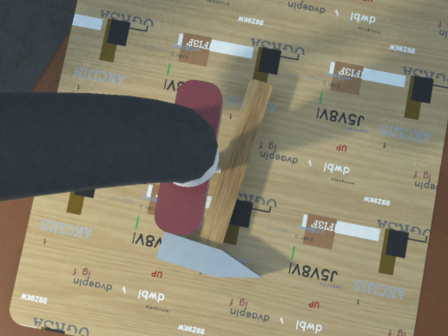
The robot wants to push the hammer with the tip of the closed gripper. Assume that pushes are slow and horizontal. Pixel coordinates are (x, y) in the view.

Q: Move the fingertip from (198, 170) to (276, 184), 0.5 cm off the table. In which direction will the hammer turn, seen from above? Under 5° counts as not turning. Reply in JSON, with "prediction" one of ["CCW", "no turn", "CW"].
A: {"prediction": "CW"}
